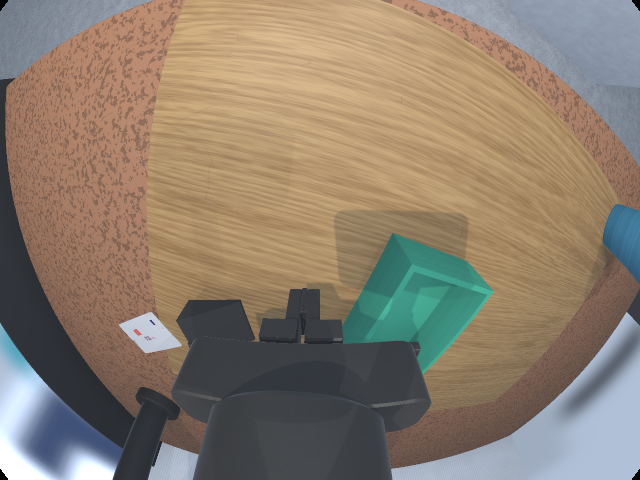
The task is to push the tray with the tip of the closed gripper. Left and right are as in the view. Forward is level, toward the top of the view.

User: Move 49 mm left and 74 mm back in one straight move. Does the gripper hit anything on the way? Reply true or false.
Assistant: false

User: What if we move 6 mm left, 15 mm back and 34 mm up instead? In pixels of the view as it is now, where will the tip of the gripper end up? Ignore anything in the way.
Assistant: (294, 355)
